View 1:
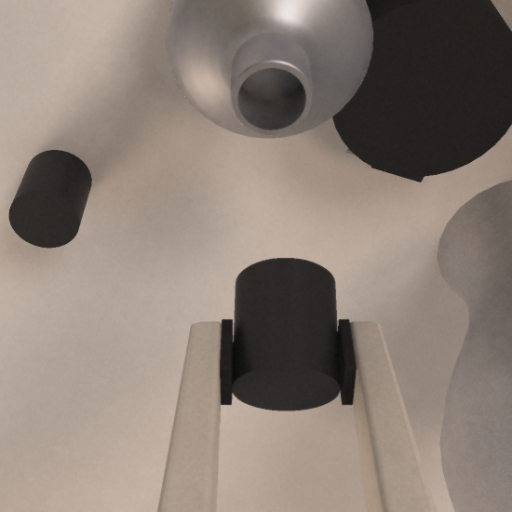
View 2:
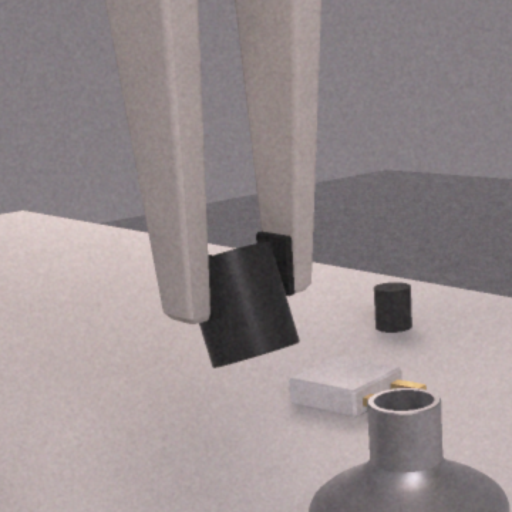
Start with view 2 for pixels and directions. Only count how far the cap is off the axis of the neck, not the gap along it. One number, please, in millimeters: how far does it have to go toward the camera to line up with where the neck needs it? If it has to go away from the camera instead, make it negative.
+27.2 mm
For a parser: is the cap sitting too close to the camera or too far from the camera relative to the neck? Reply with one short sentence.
It is too far from the camera.
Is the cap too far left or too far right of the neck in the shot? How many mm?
Left, 32.2 mm
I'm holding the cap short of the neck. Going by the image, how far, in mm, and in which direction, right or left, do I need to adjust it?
32.2 mm, right
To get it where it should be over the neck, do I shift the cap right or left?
right
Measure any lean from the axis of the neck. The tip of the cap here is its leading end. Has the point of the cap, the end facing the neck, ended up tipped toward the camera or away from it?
Toward the camera
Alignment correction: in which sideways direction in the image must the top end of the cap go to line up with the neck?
Right
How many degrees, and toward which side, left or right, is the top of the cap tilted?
13 degrees, left
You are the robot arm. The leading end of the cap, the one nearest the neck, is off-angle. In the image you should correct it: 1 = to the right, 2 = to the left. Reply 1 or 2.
2
